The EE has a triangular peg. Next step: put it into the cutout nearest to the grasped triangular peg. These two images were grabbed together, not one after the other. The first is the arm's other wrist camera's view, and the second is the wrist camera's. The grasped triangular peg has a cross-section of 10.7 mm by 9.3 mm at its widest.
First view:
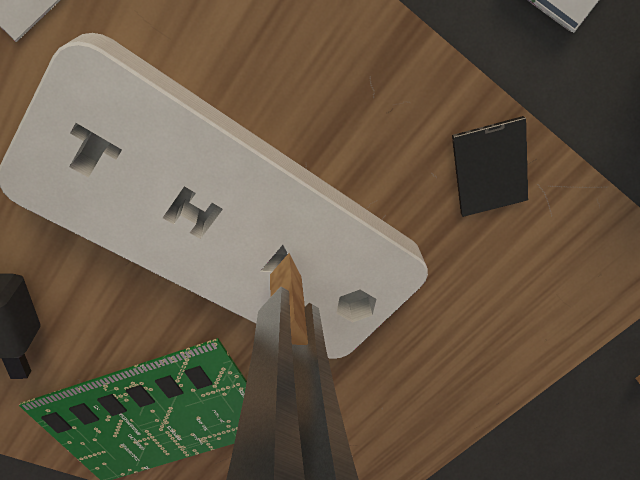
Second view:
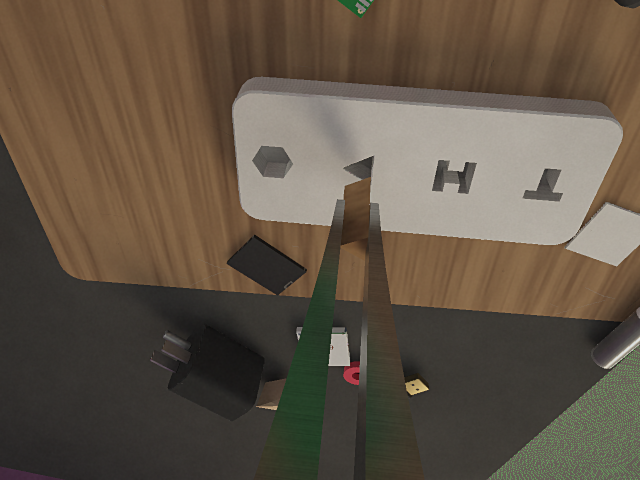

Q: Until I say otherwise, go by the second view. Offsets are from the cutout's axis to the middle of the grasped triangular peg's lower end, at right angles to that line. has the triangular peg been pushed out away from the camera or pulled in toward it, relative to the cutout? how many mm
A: pushed out away from the camera, 3.5 mm
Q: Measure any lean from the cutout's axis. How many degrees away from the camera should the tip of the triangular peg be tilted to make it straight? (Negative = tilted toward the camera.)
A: 1.9°
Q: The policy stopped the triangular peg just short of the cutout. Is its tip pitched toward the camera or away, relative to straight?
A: Its tip is pitched toward the camera.
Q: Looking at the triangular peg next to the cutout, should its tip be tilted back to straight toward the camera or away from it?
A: Its tip should be tilted back away from the camera.
